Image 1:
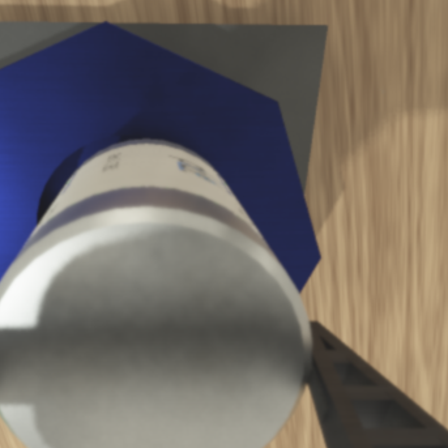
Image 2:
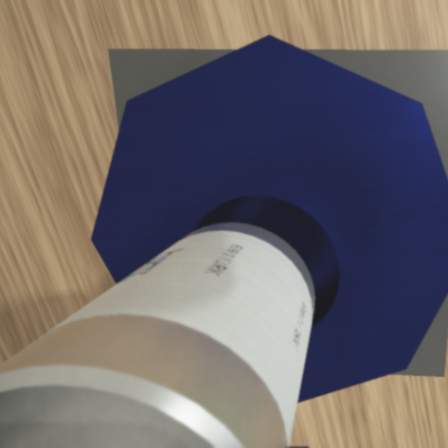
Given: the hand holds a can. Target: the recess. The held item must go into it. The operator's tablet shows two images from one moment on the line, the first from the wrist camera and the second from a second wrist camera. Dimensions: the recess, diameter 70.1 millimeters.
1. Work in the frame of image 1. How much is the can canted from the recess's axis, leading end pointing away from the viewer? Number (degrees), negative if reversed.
2

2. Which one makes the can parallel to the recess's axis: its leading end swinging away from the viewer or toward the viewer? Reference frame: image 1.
Toward

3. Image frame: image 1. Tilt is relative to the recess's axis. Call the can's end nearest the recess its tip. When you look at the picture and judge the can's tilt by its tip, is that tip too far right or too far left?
The tip is too far right.

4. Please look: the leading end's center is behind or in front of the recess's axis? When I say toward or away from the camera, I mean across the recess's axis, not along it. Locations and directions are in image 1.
In front

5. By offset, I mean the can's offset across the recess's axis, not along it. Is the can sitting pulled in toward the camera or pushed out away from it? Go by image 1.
Pulled in toward the camera, 3.7 mm.
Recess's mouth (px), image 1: x=128, y=228
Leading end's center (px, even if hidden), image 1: x=146, y=229
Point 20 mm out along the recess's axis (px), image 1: x=129, y=247
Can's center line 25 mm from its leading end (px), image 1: x=146, y=254
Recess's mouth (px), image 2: x=261, y=272
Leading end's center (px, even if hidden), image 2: x=238, y=294
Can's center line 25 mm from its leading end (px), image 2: x=217, y=328
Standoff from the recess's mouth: 13.7 mm
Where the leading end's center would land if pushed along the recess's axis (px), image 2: x=249, y=281
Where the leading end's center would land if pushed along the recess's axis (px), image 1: x=144, y=217

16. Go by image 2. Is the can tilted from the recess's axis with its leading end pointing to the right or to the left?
Left

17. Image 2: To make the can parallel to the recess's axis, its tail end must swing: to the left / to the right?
Left
